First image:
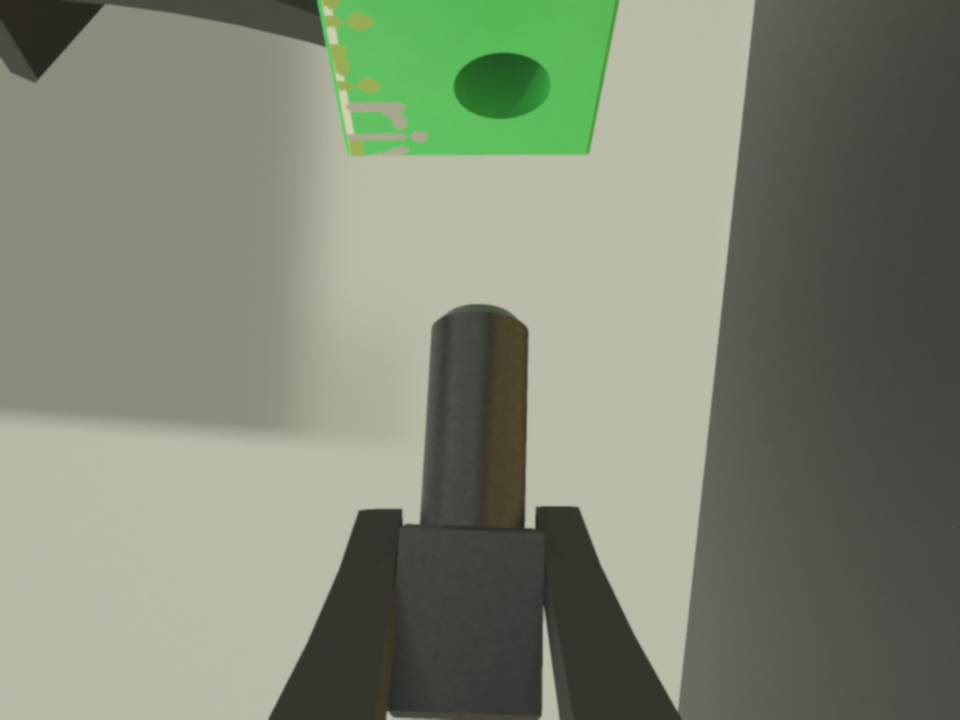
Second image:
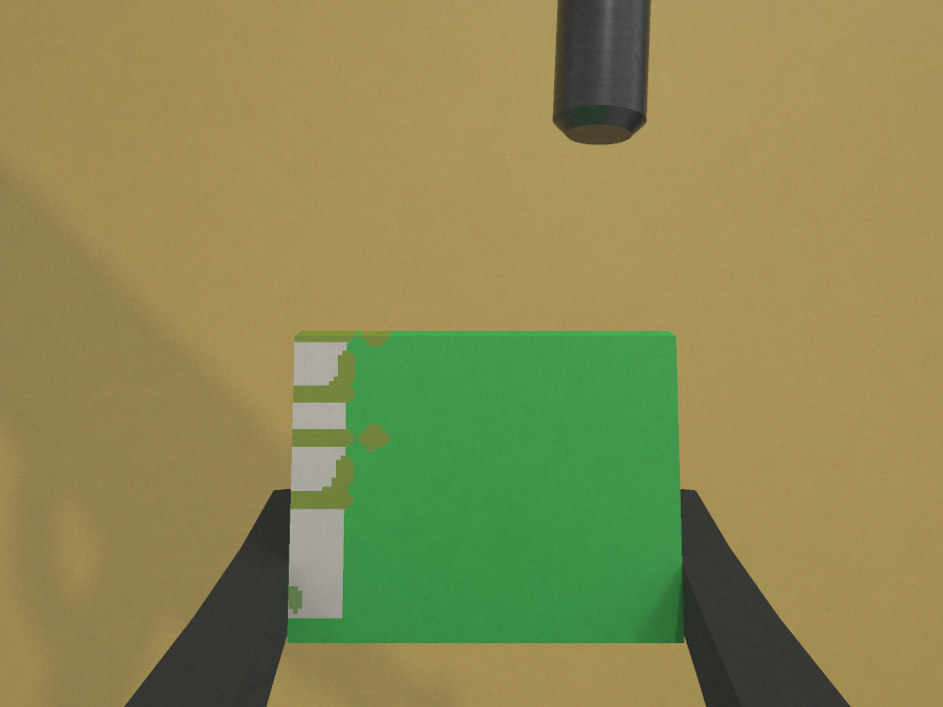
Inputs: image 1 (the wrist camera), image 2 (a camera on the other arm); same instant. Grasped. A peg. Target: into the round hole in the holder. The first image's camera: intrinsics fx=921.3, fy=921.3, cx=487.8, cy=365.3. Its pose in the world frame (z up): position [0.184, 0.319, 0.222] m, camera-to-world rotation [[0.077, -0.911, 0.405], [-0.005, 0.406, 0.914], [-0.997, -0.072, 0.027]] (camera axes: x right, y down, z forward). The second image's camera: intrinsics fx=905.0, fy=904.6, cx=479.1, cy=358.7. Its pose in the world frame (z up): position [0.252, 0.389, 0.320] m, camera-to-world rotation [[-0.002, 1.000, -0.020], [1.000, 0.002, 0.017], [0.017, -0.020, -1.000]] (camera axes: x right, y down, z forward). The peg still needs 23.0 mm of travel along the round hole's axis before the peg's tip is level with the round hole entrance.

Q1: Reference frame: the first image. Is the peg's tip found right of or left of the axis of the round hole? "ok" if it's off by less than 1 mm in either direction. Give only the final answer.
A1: Left
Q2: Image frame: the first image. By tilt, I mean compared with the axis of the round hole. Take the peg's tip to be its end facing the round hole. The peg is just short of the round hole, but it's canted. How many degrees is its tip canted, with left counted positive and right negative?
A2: -3°
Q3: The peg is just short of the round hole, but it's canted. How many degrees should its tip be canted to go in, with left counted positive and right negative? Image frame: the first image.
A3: +3°
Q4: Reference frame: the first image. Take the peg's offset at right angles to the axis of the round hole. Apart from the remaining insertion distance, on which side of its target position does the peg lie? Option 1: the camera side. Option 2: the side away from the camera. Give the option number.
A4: 2
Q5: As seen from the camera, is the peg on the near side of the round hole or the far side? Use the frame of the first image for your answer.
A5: far
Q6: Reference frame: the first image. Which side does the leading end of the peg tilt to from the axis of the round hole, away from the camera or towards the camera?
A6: Towards
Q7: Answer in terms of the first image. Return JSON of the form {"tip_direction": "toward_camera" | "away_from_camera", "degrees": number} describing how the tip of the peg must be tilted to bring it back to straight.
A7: {"tip_direction": "away_from_camera", "degrees": 3}
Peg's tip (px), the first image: (480, 318)
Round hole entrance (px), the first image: (502, 87)
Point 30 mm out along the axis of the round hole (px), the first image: (511, 348)
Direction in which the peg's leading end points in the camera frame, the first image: [0.03, -0.93, 0.36]
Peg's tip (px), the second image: (598, 135)
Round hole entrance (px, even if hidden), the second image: (525, 355)
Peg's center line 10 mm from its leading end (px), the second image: (602, 42)
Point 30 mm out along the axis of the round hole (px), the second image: (524, 81)
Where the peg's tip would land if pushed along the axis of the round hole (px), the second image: (602, 352)
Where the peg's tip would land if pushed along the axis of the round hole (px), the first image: (476, 134)
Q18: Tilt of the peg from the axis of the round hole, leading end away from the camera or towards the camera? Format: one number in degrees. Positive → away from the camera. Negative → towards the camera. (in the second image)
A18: +3
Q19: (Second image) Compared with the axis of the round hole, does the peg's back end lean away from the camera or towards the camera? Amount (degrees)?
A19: 3 degrees towards
